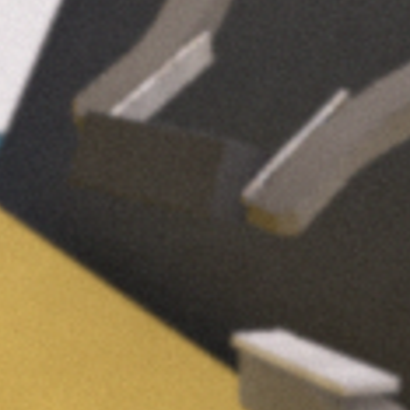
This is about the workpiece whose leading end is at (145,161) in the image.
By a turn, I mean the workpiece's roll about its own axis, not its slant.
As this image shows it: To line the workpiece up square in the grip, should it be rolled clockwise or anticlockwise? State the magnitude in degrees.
12 degrees clockwise

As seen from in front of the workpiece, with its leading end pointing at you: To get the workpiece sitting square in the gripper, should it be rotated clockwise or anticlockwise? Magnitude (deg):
12 degrees clockwise
